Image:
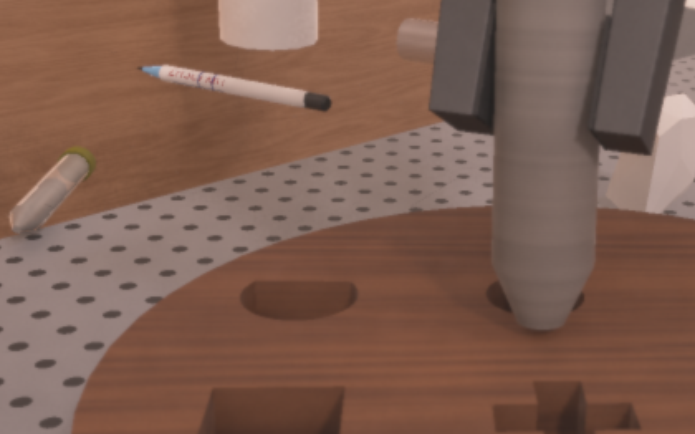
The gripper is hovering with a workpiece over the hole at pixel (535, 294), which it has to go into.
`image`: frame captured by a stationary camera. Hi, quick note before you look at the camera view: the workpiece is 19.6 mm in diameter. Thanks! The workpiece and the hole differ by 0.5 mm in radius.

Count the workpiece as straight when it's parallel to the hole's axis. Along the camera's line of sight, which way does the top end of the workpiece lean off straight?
Away from the camera
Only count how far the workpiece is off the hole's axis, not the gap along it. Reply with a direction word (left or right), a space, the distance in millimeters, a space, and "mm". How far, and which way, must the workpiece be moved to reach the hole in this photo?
left 1.4 mm
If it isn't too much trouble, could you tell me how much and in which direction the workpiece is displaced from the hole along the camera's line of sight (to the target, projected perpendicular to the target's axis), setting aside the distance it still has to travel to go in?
17.4 mm toward the camera
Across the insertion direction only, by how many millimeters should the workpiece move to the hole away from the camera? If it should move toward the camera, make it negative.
+17.4 mm
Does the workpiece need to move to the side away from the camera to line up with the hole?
Yes
